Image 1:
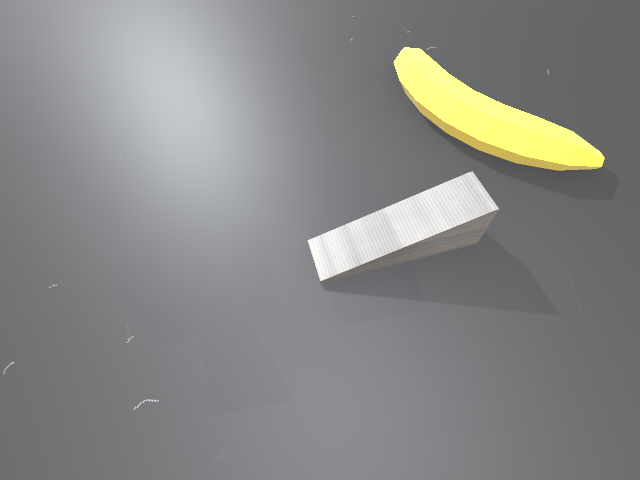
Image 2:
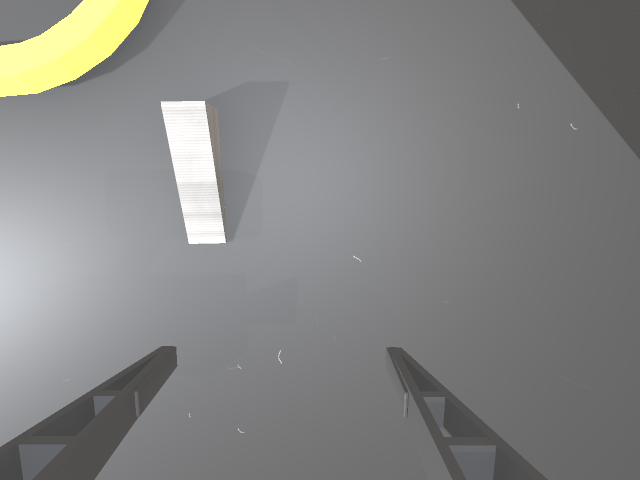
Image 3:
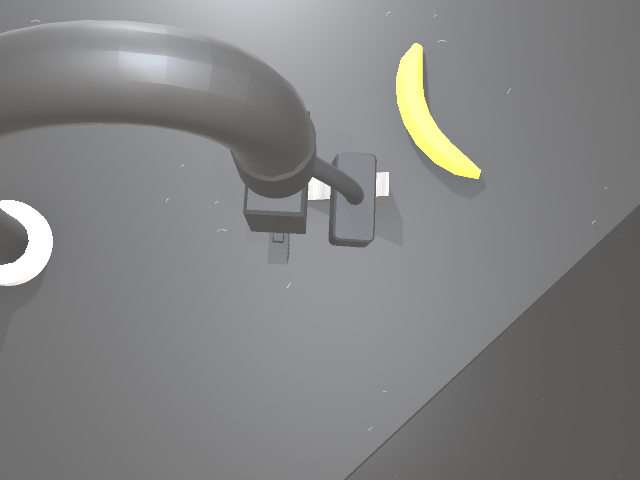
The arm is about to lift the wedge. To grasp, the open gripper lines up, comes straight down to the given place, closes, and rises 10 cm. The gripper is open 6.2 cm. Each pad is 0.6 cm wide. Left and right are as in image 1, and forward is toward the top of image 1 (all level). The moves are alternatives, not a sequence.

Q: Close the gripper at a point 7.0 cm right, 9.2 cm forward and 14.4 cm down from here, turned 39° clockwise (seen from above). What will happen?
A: It slips out as the fingers close.

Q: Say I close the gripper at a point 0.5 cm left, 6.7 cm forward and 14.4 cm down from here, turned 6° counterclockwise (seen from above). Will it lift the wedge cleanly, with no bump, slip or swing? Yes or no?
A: No

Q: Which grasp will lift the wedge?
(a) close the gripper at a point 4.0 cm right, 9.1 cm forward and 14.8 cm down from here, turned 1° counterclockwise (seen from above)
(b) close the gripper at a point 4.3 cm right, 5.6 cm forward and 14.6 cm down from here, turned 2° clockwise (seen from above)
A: (a)

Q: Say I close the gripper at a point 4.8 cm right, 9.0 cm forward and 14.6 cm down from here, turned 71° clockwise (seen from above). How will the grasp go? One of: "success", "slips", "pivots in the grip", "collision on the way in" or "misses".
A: collision on the way in

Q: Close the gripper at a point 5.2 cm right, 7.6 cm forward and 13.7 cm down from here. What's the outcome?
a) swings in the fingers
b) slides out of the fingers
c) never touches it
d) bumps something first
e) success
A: e

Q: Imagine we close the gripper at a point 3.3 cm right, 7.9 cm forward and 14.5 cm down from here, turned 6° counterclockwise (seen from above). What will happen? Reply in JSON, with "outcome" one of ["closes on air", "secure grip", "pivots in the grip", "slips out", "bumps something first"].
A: {"outcome": "secure grip"}
